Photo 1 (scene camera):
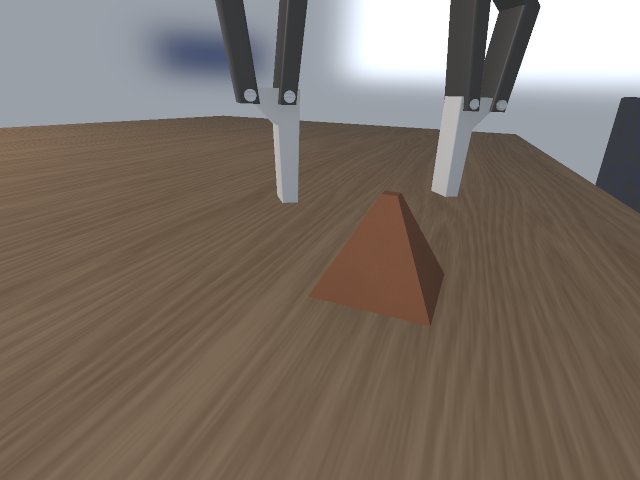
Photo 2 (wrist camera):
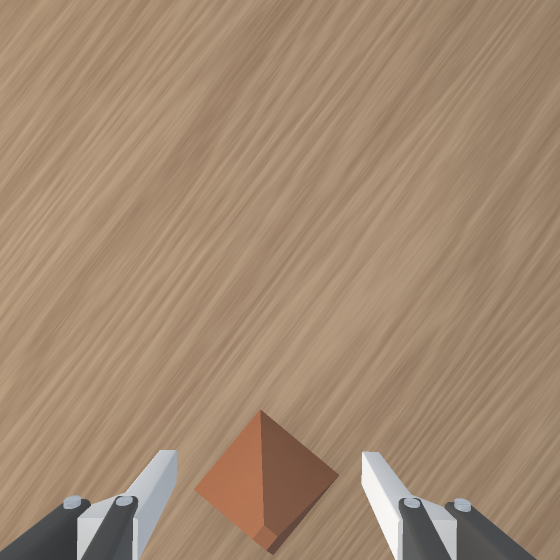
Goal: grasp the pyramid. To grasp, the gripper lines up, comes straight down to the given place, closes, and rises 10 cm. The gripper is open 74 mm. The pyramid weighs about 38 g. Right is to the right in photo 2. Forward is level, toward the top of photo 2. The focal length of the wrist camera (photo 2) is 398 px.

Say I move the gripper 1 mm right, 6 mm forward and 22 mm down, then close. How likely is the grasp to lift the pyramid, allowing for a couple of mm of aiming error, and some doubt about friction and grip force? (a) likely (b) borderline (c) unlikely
c

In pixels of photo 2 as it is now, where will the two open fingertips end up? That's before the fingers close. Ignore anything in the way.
(190, 430) and (353, 432)

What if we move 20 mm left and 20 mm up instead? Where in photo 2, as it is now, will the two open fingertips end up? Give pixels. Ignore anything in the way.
(104, 494) and (317, 495)

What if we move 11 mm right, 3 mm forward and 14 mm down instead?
(209, 443) and (378, 445)

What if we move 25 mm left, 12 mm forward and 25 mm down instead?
(135, 415) and (296, 417)

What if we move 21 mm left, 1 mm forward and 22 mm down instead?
(142, 441) and (306, 443)
